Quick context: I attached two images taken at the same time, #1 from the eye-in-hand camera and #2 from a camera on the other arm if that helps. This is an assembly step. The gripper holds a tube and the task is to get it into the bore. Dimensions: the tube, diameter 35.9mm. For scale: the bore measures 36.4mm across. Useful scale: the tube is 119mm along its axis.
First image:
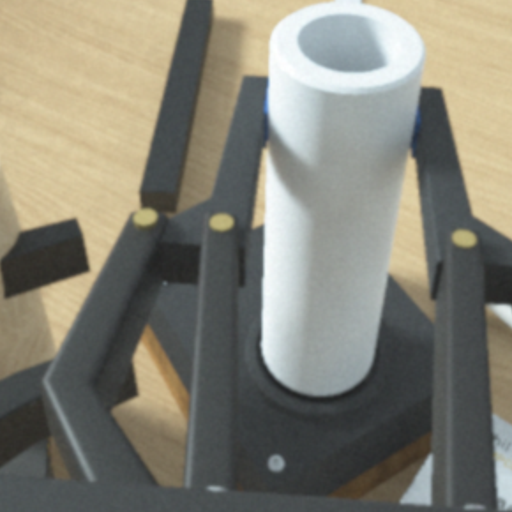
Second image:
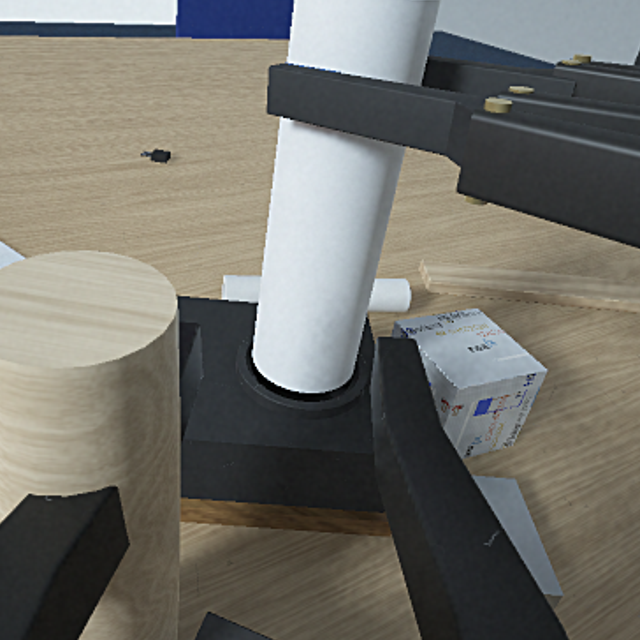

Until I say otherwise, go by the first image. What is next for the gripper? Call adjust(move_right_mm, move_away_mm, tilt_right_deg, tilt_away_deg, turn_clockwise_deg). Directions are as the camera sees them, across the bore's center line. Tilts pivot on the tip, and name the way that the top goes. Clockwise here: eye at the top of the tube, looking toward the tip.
adjust(0.0, 0.0, 0, 0, 0)

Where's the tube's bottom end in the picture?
[318, 345]

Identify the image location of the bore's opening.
[317, 348]

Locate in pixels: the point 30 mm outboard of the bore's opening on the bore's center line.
[323, 289]

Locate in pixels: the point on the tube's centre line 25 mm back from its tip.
[323, 296]

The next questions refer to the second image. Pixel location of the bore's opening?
[302, 361]

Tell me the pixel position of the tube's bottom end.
[303, 357]

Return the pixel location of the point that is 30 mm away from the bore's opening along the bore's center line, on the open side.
[315, 290]

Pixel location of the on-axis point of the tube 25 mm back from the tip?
[313, 298]

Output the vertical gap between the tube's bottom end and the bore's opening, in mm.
1.8

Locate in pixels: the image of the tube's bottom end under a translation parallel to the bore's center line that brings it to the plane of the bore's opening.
[302, 361]

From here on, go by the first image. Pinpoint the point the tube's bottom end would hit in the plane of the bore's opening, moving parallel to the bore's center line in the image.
[317, 348]
